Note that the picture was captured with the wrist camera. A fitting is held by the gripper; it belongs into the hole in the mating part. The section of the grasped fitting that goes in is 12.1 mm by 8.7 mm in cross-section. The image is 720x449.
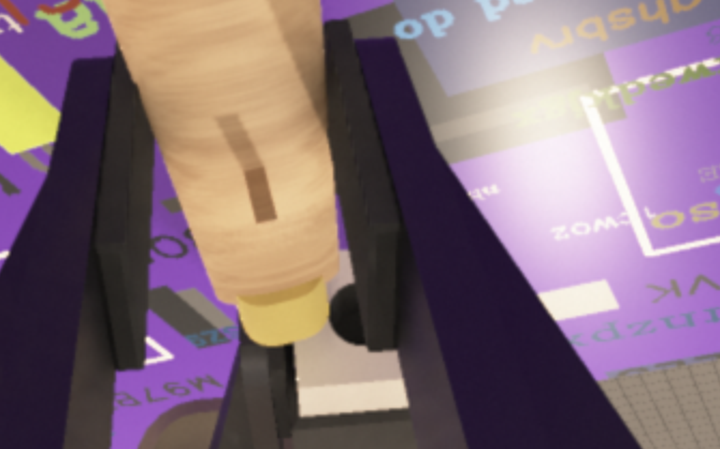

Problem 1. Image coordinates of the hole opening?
(375, 312)
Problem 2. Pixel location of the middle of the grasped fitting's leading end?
(285, 314)
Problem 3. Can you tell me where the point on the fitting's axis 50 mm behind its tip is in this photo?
(242, 121)
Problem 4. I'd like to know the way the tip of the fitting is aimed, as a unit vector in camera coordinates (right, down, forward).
[0.11, 0.52, 0.85]
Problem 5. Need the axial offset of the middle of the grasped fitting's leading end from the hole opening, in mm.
2.7 mm
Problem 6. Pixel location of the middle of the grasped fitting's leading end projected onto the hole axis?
(375, 304)
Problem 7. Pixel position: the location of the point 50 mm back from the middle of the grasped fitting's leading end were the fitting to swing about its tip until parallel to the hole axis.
(267, 119)
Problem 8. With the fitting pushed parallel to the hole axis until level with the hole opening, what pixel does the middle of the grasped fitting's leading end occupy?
(286, 321)
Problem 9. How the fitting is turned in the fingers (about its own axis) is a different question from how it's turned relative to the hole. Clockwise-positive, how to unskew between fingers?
+8°
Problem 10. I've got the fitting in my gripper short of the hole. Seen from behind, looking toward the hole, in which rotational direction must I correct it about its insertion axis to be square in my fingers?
Clockwise
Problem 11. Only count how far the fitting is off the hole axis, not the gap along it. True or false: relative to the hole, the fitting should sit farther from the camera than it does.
True
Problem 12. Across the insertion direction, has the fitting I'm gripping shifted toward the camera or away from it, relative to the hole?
It has shifted toward the camera.
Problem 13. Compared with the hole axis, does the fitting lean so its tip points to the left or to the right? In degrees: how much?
Right, 3 degrees
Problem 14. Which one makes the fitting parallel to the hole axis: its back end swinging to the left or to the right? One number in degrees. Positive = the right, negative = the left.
3
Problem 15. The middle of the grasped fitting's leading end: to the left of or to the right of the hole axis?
Left
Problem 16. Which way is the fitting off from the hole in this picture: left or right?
left
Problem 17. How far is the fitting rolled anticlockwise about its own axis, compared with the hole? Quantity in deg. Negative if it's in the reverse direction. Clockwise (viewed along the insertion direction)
8
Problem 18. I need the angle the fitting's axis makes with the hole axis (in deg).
3 degrees
